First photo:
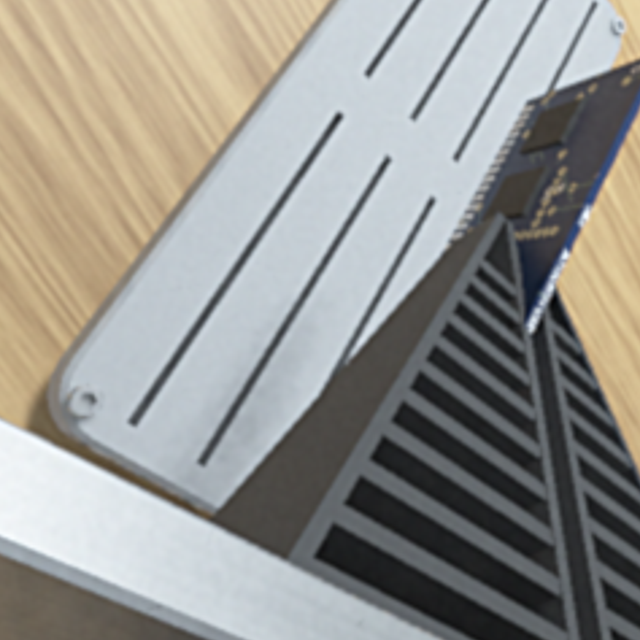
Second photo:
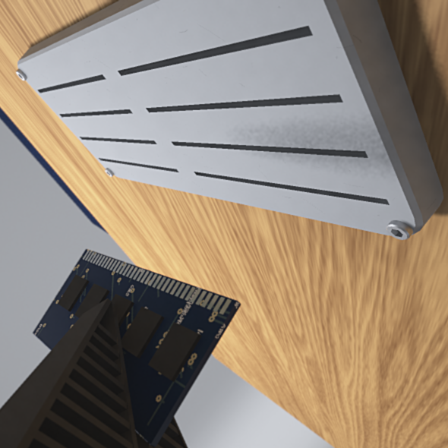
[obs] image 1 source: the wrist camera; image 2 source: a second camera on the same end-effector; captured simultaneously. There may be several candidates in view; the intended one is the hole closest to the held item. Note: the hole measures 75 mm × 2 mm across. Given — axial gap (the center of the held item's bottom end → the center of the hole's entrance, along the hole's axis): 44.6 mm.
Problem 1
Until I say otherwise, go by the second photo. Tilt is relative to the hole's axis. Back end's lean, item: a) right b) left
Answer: a
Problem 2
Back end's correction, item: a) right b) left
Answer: b
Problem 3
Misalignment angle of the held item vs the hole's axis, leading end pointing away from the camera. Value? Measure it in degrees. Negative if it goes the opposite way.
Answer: 1.0
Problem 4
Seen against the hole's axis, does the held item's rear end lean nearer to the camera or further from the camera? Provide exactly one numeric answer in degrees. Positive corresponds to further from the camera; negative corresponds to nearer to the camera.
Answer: -1.0
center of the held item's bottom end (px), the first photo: x=434, y=272
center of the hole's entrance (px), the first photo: x=305, y=294
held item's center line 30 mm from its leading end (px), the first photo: x=541, y=261
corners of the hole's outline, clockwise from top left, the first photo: x=383, y=158, x=390, y=163, x=208, y=461, x=199, y=456
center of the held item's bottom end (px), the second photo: x=144, y=269
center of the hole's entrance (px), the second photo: x=245, y=147
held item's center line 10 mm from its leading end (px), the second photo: x=125, y=299
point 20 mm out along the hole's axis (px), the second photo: x=200, y=201
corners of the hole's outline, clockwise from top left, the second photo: x=172, y=141, x=359, y=151, x=363, y=157, x=175, y=145
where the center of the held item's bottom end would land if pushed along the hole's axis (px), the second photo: x=243, y=150
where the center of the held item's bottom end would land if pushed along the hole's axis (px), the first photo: x=304, y=286
